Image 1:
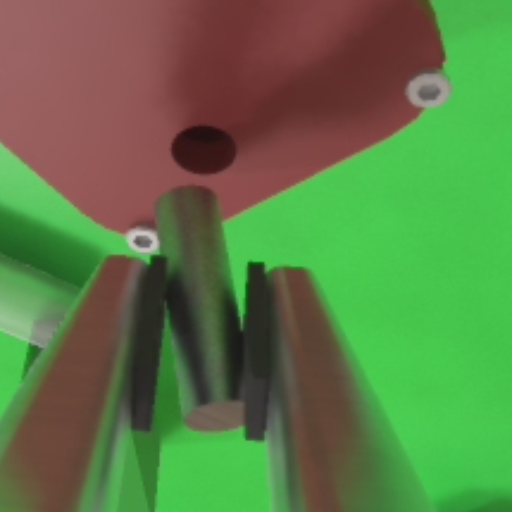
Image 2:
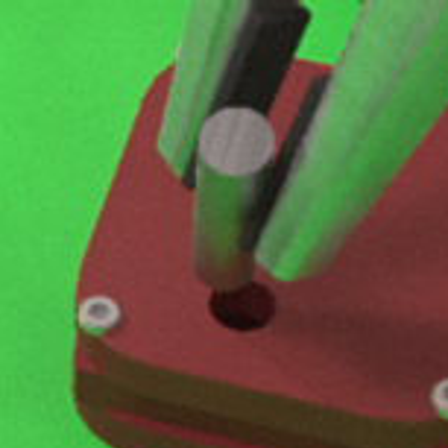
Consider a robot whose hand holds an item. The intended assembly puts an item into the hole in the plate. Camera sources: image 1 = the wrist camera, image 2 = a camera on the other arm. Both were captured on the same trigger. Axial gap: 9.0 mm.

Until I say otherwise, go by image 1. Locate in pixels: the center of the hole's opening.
[203, 150]
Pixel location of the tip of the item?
[185, 204]
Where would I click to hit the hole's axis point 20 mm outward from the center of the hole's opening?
[197, 248]
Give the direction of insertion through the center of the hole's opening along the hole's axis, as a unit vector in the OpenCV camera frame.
[0.12, -0.68, 0.73]
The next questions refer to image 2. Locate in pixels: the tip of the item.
[224, 260]
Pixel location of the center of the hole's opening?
[242, 304]
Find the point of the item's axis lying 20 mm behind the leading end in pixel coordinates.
[231, 191]
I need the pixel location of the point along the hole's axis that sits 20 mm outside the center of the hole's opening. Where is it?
[256, 207]
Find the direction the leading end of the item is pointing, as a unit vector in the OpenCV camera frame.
[0.06, 0.23, 0.97]
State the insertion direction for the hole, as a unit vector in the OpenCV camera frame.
[0.01, 0.48, 0.88]
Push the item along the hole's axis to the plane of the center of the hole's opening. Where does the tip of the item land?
[219, 303]
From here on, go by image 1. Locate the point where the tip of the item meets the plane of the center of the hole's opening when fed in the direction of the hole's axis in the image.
[189, 162]
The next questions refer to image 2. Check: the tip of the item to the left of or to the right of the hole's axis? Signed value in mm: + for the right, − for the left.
-3
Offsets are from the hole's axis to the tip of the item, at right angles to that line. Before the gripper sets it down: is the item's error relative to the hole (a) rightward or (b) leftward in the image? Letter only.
b
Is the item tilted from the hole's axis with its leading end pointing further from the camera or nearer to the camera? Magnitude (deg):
further, 15 degrees
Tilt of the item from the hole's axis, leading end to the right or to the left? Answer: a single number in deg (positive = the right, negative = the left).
+1
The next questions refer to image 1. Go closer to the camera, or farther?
Closer.
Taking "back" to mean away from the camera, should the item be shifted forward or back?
forward
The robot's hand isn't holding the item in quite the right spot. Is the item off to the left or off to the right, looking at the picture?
It's off to the left.
